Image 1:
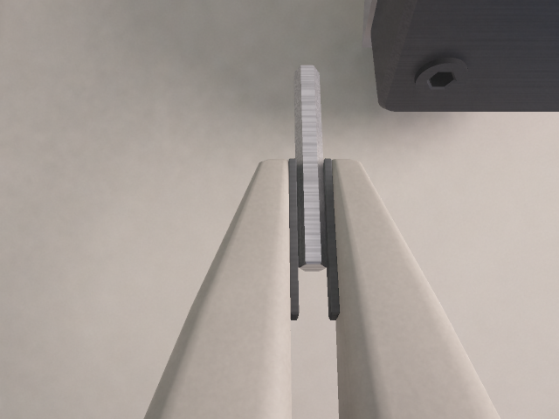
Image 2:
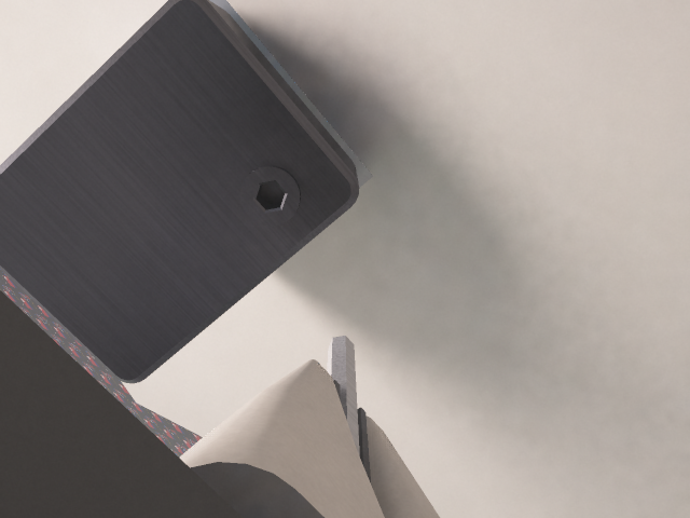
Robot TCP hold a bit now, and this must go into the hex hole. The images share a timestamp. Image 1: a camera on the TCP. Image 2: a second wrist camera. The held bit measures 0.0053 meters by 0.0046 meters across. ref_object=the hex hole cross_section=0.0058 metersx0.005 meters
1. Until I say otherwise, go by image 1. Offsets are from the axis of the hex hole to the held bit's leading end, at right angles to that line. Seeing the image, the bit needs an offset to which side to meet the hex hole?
The right

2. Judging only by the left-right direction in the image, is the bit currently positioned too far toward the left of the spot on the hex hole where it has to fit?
Yes

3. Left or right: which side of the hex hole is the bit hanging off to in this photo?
left

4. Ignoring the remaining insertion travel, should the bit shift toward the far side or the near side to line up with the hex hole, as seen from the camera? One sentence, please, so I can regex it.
It should shift toward the far side.

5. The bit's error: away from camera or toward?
Toward the camera.
